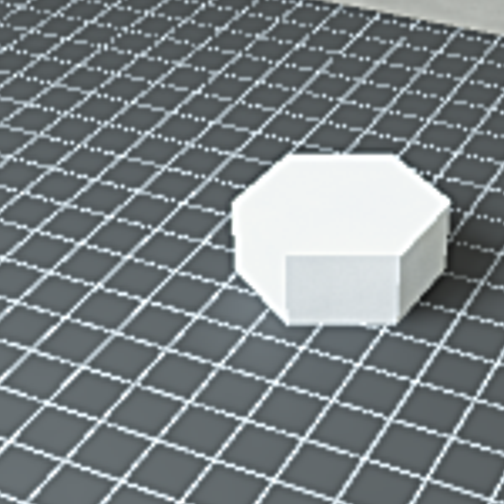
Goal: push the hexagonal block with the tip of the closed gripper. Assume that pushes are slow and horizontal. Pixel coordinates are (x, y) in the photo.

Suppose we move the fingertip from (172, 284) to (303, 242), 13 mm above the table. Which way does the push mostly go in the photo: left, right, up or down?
right

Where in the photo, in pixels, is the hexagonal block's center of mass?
(340, 236)

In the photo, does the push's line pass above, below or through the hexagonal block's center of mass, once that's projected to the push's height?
Through it

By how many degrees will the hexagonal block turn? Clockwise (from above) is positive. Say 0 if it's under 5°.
0
